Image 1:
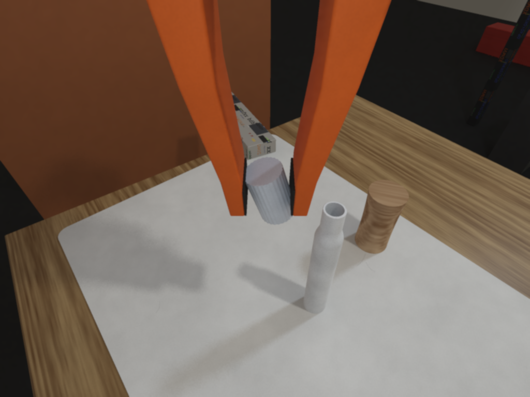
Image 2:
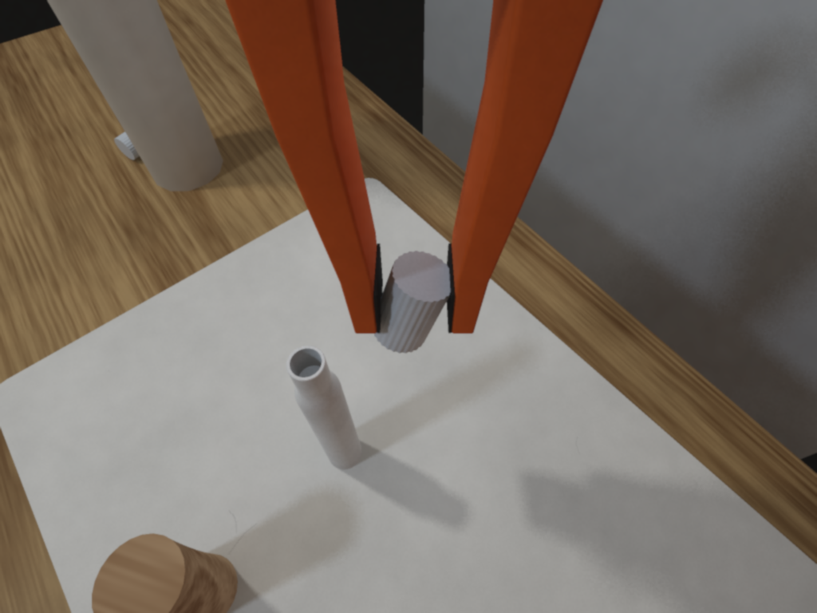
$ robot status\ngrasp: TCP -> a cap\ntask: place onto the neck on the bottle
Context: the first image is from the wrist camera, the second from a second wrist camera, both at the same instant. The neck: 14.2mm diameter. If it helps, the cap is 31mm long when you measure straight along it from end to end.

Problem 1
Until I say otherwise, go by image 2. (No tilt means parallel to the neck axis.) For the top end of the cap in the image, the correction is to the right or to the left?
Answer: left
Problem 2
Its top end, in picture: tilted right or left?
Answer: right
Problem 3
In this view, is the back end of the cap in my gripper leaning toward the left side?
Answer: No
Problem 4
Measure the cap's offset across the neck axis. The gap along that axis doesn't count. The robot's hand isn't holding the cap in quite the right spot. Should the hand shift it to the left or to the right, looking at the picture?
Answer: It should shift it to the left.
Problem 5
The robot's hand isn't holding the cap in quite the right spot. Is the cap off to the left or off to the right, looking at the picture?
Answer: It's off to the right.
